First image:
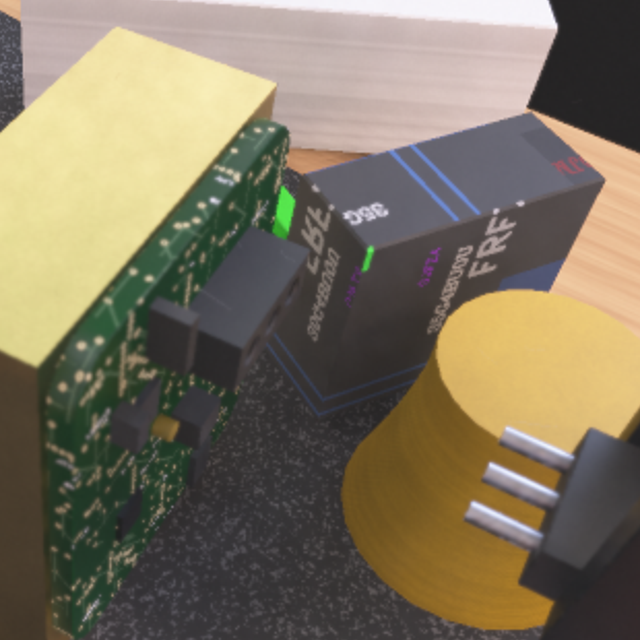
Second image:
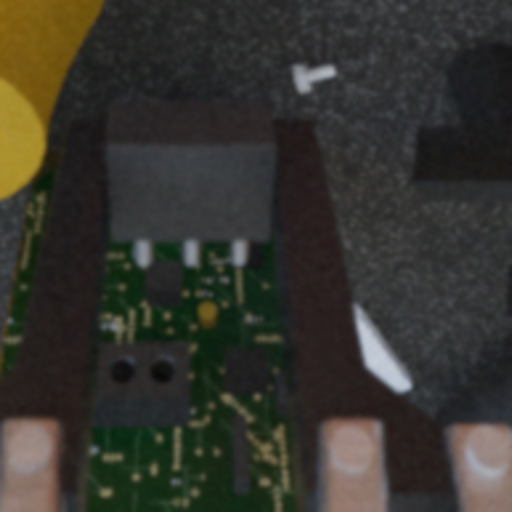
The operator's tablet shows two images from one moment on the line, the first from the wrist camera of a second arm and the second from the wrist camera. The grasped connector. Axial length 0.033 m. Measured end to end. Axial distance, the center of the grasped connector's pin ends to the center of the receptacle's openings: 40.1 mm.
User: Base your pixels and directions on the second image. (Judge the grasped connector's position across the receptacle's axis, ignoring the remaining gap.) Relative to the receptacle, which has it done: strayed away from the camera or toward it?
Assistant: toward
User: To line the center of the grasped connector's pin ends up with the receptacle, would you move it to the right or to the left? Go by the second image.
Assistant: Left
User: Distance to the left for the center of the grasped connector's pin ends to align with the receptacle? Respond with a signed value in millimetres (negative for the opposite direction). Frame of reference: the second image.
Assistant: +13.6
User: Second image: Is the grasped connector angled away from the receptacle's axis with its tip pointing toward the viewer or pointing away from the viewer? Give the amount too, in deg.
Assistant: 1° toward
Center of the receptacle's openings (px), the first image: (273, 320)
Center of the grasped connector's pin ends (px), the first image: (485, 471)
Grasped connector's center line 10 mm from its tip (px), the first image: (551, 502)
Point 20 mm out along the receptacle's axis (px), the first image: (386, 368)
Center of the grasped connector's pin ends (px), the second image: (191, 257)
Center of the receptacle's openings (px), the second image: (122, 369)
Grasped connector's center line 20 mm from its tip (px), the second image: (191, 178)
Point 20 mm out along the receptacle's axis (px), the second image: (116, 311)
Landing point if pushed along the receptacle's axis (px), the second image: (192, 382)
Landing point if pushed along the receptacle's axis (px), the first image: (238, 363)
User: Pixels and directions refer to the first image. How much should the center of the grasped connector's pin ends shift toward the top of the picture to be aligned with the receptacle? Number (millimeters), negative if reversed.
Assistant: +8.5
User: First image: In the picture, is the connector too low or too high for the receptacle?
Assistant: It's too low in the picture.
